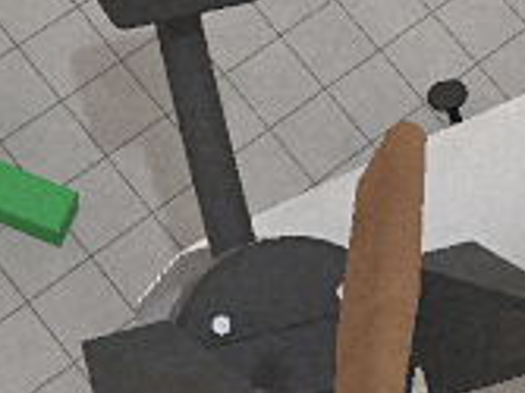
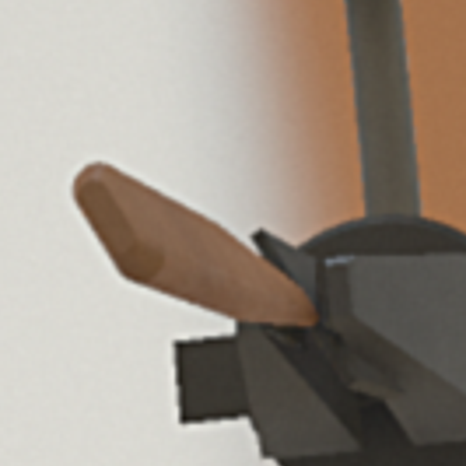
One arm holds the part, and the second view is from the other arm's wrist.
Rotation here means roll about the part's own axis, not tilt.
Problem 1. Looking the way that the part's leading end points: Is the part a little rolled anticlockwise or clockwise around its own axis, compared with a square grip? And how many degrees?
Clockwise, 27°
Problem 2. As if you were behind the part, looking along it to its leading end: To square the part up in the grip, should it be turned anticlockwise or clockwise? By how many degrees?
Anticlockwise, 27°
